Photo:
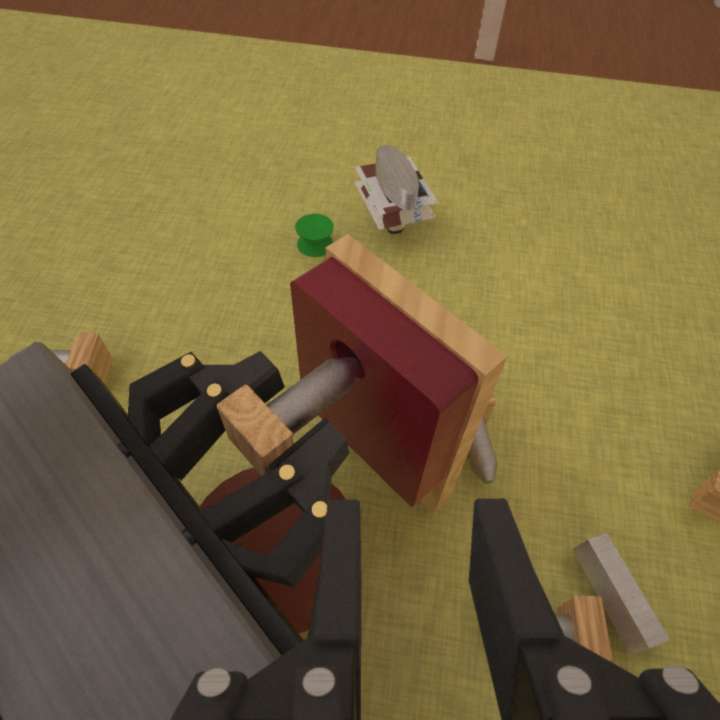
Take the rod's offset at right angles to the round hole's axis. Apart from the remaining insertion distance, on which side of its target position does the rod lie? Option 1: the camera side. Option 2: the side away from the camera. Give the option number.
1

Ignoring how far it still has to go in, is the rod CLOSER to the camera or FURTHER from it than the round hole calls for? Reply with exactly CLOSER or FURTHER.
CLOSER

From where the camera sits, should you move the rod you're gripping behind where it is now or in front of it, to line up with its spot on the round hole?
Behind

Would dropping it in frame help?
No

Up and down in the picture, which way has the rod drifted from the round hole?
Down
